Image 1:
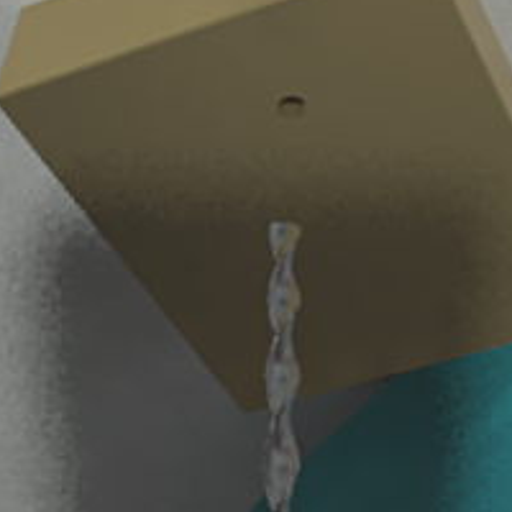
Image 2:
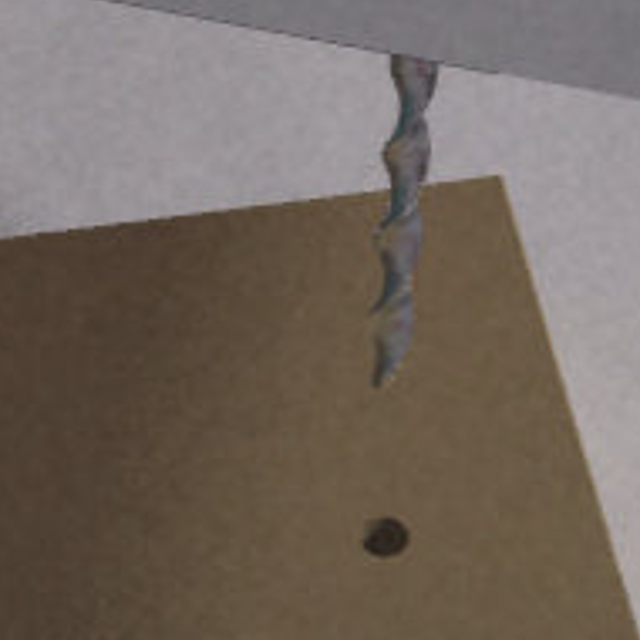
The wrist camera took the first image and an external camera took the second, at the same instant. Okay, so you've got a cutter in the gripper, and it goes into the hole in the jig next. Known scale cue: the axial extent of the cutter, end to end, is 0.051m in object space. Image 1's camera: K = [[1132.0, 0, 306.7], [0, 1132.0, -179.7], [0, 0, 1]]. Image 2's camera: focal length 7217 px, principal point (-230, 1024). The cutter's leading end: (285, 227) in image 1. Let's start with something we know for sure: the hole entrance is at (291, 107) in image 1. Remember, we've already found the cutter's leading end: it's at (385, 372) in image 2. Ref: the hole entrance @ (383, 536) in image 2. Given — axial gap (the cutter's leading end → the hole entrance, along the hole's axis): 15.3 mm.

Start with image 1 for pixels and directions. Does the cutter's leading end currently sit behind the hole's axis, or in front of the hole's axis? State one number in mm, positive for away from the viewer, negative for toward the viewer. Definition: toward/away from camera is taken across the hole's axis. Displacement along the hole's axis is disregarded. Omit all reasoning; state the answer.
+1.0

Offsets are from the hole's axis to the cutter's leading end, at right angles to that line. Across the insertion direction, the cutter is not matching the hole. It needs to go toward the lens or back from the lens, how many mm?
Toward the lens, 1.0 mm.

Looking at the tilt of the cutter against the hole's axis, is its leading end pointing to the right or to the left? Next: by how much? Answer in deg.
0°

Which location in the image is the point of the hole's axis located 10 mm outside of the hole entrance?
(290, 178)

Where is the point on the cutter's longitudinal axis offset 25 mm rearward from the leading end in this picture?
(280, 483)

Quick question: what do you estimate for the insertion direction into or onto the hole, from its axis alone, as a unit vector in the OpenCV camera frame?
[0.00, -0.51, 0.86]

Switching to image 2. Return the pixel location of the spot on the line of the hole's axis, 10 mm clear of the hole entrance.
(393, 435)

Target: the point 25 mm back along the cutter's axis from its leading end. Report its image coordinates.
(411, 96)

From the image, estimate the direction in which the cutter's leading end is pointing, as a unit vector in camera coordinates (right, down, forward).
[0.01, 0.58, 0.81]

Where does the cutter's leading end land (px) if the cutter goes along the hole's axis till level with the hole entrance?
(370, 528)

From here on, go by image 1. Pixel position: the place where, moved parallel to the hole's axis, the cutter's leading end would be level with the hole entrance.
(287, 113)

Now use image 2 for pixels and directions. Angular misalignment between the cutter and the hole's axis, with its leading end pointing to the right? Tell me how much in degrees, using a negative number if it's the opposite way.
0
